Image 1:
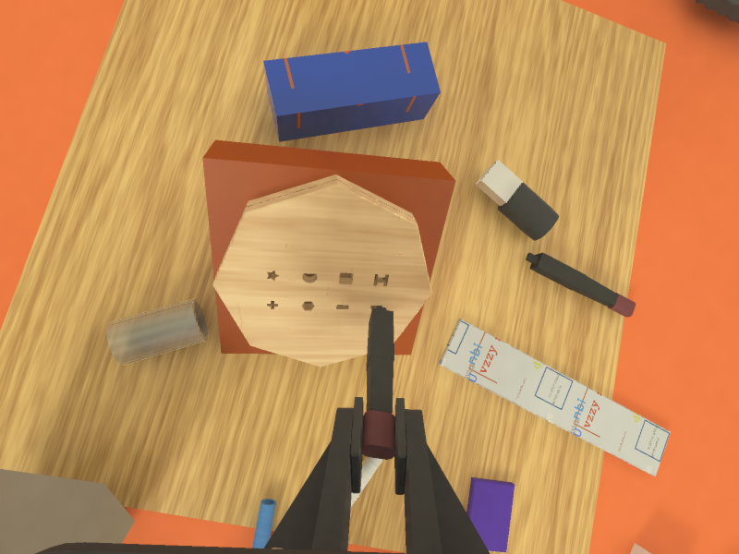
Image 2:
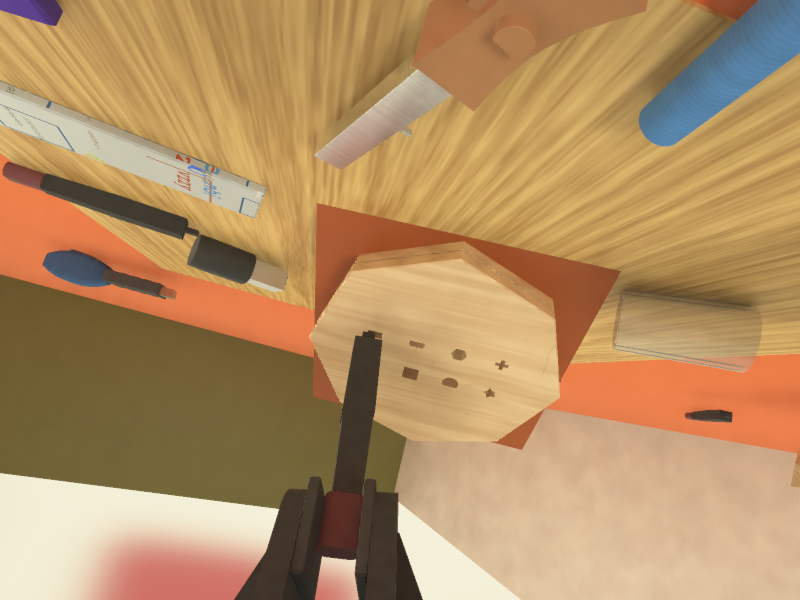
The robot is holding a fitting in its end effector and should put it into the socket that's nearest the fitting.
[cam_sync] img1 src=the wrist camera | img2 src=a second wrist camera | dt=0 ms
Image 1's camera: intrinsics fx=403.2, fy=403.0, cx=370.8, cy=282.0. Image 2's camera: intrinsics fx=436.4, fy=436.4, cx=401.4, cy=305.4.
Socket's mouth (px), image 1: (376,308)
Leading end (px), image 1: (381,308)
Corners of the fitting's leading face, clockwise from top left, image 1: (376,306), (386,307), (385,311), (375,309)
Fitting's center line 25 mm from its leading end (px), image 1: (380,349)
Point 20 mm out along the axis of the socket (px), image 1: (383,340)
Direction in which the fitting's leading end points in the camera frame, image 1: [0.03, -0.54, 0.84]
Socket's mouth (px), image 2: (375,334)
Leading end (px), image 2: (368,334)
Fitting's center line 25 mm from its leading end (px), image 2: (360,394)
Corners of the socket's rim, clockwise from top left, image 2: (368,330), (382,333), (381,339), (367,335)
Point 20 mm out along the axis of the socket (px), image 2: (358,379)
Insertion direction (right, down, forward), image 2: [0.19, -0.60, 0.78]
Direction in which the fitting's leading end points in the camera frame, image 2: [0.04, -0.63, 0.77]
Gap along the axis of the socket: 0.5 mm
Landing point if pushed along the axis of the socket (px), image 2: (369,333)
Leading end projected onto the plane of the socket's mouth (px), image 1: (380,308)
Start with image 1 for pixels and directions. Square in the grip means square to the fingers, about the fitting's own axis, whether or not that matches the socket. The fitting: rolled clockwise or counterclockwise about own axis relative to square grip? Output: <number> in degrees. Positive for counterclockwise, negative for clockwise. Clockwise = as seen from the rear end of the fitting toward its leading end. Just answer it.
-11
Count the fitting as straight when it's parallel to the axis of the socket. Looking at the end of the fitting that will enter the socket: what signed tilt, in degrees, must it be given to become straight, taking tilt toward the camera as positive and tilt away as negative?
3°
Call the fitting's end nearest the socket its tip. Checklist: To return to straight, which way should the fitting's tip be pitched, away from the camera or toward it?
The tip should be pitched 3° toward the camera.
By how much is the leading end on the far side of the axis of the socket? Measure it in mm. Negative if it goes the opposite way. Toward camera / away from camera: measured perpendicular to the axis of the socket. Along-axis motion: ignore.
0.6
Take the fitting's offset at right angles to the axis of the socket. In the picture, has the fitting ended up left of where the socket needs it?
No
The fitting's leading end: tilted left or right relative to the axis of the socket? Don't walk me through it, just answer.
Right
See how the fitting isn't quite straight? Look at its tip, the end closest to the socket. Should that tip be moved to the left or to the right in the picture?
Left
